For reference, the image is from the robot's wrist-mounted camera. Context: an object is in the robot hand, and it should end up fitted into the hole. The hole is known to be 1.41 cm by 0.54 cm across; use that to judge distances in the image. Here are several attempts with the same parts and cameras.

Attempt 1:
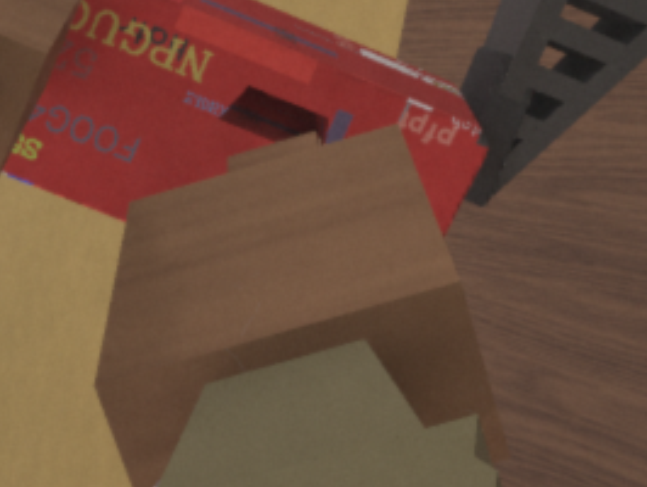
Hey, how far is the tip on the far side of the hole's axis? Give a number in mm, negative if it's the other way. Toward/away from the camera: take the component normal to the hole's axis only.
1.4

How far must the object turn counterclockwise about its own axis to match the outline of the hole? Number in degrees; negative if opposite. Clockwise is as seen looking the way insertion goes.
-40

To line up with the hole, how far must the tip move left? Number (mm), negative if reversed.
-0.7

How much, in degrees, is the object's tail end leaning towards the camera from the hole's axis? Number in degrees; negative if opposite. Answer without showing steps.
-1

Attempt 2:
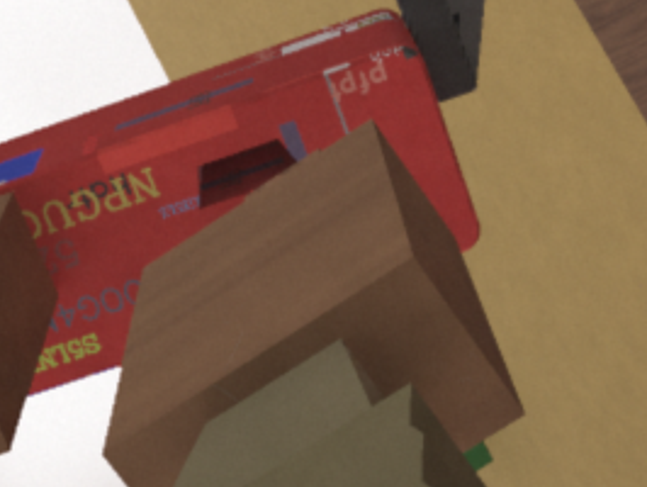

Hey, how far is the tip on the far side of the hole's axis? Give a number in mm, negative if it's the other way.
-1.9

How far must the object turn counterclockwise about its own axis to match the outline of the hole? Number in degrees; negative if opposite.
-15

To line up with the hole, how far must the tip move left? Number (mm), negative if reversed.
5.6

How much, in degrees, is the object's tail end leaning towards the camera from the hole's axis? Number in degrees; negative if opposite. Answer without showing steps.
2

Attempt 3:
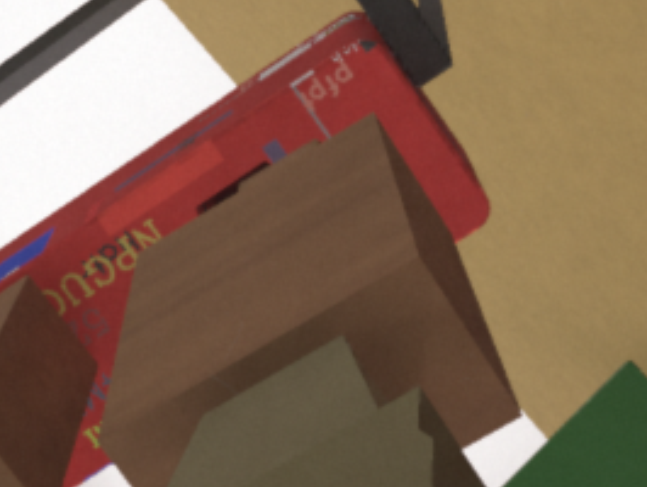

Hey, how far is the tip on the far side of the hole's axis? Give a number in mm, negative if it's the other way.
-7.0

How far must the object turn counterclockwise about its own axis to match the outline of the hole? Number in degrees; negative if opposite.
3

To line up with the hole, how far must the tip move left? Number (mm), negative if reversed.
5.4

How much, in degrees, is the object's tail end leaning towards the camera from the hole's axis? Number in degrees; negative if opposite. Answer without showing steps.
-2

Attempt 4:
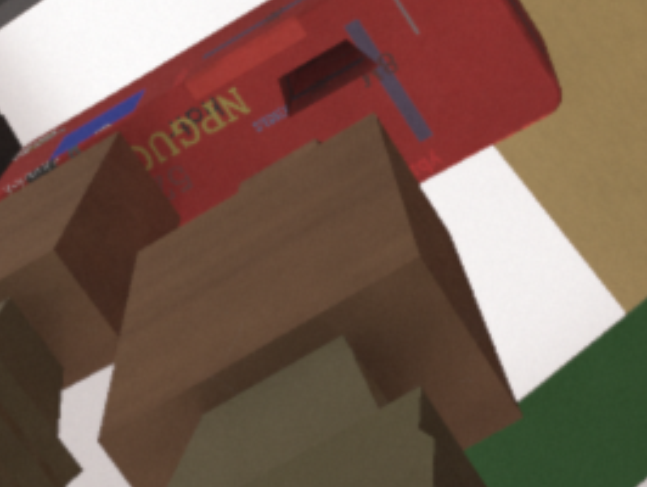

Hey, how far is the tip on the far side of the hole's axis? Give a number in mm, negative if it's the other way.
4.5

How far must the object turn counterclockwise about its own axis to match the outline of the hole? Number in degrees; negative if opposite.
1

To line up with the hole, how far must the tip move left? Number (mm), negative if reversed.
-1.7

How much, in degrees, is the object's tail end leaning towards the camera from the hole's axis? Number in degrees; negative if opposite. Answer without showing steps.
5

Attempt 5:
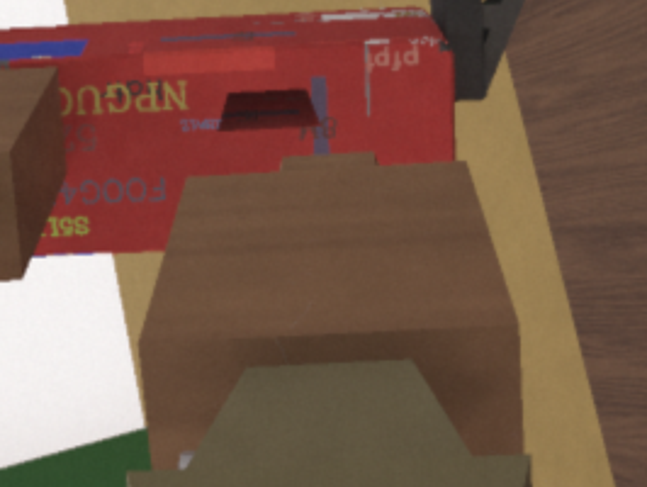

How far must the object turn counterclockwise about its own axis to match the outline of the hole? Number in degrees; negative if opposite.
-2

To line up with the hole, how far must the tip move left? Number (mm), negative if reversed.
6.7

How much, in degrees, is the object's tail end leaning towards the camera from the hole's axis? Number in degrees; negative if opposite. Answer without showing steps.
0

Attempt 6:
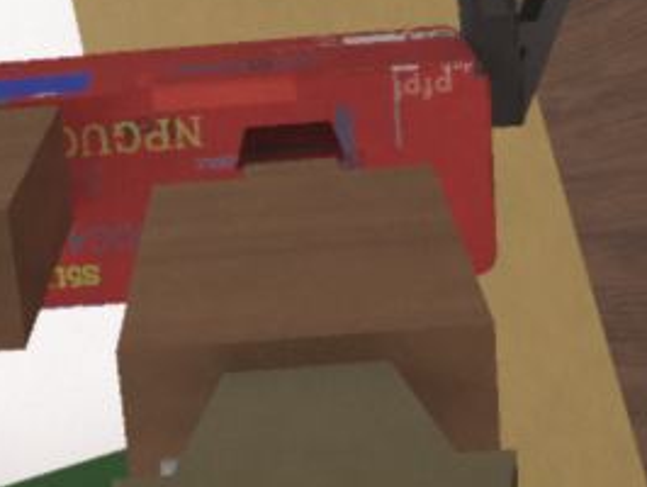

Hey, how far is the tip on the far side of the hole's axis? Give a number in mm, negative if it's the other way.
0.0

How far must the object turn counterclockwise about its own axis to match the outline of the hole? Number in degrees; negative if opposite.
0

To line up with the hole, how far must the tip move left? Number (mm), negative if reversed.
0.0

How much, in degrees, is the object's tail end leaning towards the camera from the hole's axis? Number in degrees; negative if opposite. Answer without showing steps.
0

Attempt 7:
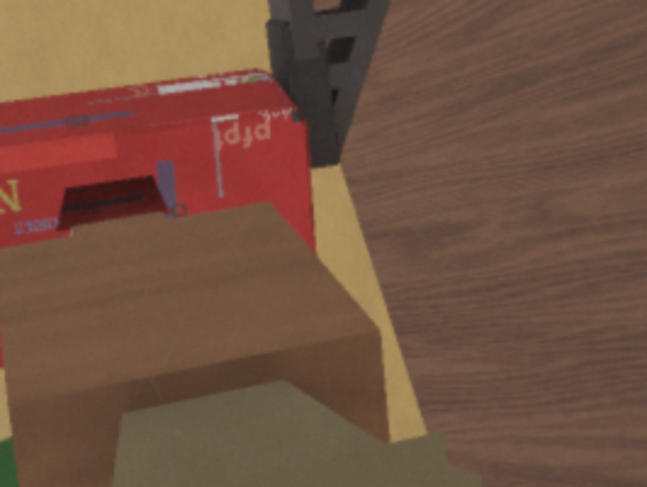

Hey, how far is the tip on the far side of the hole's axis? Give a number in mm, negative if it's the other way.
0.0

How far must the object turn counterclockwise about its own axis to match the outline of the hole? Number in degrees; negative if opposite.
0

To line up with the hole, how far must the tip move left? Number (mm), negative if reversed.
0.0

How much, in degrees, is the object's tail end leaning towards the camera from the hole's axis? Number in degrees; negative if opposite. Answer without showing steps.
4

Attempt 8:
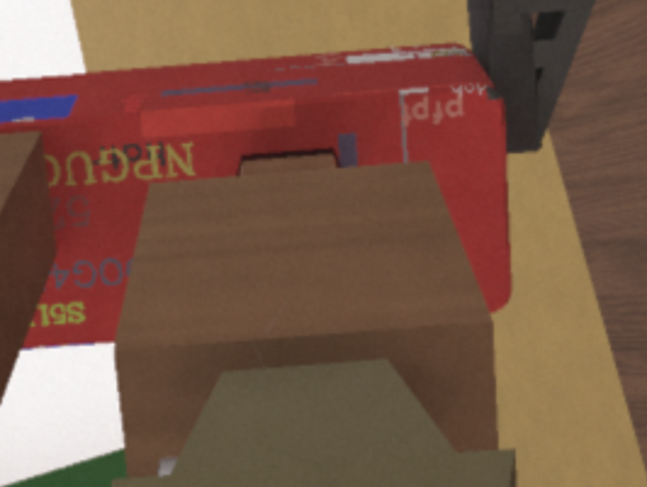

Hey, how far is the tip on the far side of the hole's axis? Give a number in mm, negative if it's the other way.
0.0

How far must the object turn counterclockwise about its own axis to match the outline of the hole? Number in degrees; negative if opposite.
0

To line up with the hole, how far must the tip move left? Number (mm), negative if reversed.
0.0

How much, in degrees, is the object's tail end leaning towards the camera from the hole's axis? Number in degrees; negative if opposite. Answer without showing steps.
0
